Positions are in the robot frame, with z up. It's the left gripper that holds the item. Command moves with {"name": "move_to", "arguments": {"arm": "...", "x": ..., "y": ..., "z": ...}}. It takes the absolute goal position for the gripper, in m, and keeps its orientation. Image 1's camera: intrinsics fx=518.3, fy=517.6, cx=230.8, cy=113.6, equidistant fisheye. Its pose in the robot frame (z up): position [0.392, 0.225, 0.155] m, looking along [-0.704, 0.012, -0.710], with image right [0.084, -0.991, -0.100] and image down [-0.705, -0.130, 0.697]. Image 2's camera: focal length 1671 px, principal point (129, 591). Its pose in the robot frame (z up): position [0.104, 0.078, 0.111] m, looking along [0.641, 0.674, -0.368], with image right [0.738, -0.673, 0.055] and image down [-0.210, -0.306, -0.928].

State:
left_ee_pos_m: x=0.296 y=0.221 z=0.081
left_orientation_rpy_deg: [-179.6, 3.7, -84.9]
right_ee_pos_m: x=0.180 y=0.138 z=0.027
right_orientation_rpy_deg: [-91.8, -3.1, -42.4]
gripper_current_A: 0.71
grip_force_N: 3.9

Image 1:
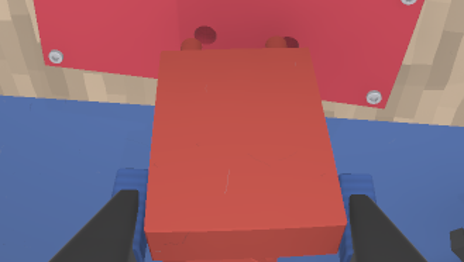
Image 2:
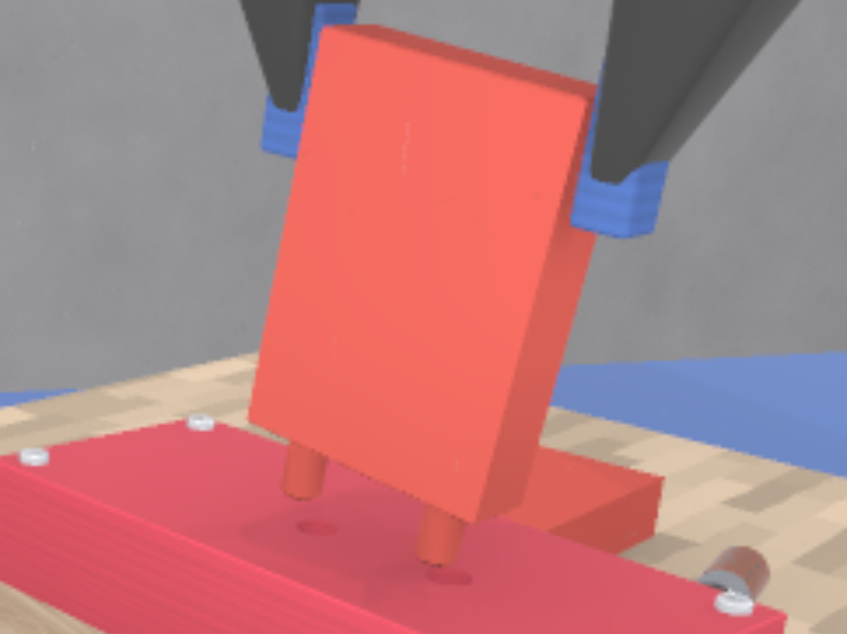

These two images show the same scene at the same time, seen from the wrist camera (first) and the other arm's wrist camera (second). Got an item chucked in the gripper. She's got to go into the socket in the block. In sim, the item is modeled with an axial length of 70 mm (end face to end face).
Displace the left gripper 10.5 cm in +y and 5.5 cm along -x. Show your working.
Now at x=0.296 y=0.221 z=0.081
Move by x=-0.055 y=0.105 z=0.000
x: 0.296 - 0.055 = 0.241
y: 0.221 + 0.105 = 0.326
z: 0.081 + 0.000 = 0.081
=> {"name": "move_to", "arguments": {"arm": "left", "x": 0.241, "y": 0.326, "z": 0.081}}

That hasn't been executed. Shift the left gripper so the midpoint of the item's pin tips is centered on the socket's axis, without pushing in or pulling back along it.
{"name": "move_to", "arguments": {"arm": "left", "x": 0.296, "y": 0.217, "z": 0.081}}
